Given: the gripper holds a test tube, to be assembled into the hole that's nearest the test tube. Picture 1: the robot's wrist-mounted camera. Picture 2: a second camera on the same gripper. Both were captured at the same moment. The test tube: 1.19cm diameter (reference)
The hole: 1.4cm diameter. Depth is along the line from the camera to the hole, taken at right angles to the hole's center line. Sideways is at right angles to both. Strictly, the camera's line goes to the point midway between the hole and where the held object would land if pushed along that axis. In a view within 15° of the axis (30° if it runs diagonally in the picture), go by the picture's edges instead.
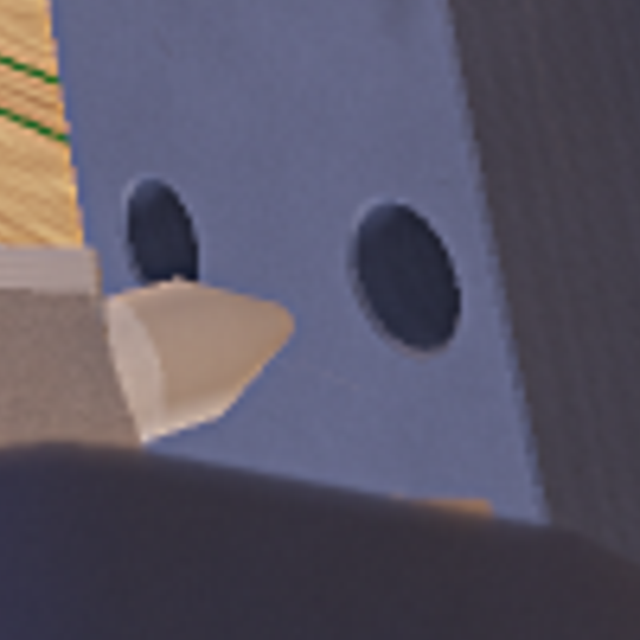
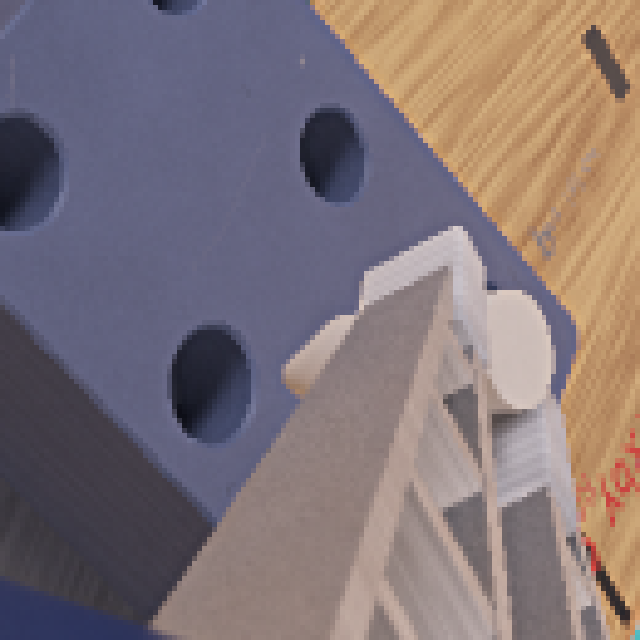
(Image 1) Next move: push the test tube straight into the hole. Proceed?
Yes. It's lined up and straight, so push it straight in.
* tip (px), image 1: x=282, y=320
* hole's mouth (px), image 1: x=400, y=277
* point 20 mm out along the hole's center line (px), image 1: x=243, y=324
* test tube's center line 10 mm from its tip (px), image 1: x=198, y=345
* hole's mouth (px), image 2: x=215, y=384
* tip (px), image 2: x=290, y=376
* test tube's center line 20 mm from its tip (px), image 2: x=405, y=362
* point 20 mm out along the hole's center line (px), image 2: x=317, y=372
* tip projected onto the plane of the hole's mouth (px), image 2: x=210, y=385
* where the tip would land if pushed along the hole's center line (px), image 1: x=405, y=283
